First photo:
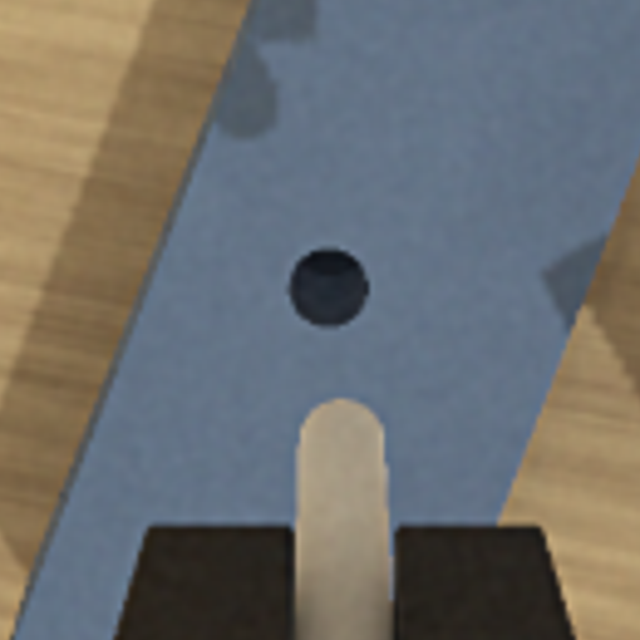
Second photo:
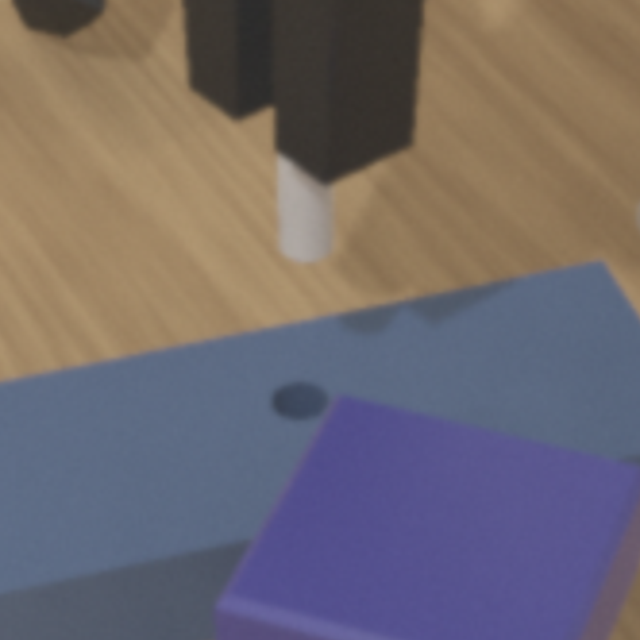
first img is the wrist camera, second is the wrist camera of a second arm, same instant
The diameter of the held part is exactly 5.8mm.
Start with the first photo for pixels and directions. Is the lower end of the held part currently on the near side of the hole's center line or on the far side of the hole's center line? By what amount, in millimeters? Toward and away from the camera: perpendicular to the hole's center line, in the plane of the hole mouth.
Near side, 0.2 mm

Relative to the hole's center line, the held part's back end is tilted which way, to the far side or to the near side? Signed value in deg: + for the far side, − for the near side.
1

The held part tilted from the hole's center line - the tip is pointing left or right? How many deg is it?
0°
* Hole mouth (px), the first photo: (328, 287)
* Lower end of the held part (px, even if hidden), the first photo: (341, 435)
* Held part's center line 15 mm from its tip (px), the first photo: (343, 580)
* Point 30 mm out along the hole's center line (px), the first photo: (324, 510)
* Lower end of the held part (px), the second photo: (306, 249)
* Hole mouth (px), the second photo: (300, 401)
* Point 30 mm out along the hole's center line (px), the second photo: (297, 184)
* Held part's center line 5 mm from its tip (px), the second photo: (305, 212)
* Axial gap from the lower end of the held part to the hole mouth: 21.9 mm
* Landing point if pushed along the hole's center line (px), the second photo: (307, 405)
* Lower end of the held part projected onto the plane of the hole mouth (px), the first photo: (341, 285)
